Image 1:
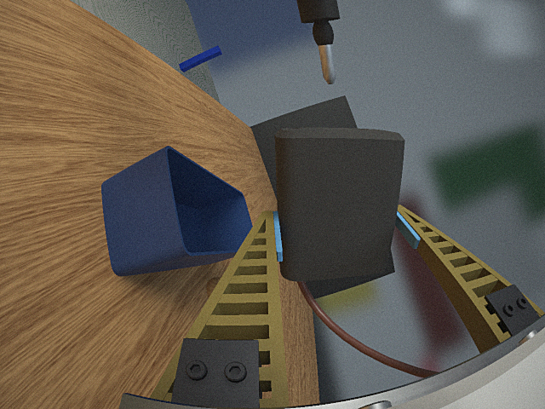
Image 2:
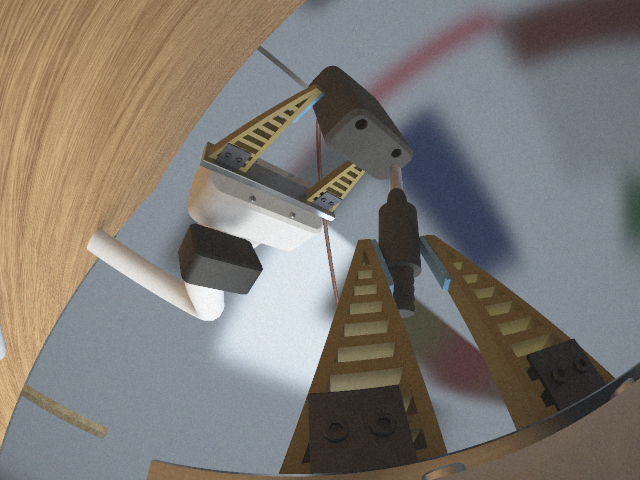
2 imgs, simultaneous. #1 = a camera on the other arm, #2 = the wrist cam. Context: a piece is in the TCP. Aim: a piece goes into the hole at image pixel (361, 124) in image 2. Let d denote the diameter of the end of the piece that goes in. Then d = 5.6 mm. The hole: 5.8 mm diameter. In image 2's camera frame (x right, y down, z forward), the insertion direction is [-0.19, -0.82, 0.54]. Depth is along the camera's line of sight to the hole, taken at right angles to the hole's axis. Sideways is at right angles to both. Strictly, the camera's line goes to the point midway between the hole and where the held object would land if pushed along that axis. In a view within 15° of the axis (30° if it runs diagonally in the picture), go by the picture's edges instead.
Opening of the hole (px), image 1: [294, 128]
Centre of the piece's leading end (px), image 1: [331, 83]
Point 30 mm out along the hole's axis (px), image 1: [292, 56]
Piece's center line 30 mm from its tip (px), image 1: [319, 12]
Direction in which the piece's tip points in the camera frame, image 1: [0.20, 0.79, 0.59]
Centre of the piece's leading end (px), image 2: [394, 165]
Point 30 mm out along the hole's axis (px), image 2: [383, 165]
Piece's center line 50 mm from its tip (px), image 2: [399, 266]
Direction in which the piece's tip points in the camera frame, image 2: [0.11, -0.86, 0.50]
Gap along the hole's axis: 18.5 mm
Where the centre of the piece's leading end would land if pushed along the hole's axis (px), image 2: [381, 141]
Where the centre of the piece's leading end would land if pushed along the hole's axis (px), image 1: [331, 128]

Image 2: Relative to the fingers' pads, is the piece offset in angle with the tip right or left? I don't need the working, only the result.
Right

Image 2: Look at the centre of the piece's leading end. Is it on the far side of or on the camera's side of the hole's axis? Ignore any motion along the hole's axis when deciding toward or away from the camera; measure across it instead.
Far side

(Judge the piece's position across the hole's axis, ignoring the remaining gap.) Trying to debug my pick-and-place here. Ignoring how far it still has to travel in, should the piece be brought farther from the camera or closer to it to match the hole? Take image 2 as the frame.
Closer

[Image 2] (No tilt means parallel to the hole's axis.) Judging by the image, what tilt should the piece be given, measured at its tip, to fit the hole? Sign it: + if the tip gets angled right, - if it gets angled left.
-16.4°

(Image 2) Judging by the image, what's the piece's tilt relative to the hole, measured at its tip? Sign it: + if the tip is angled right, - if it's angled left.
16.4°
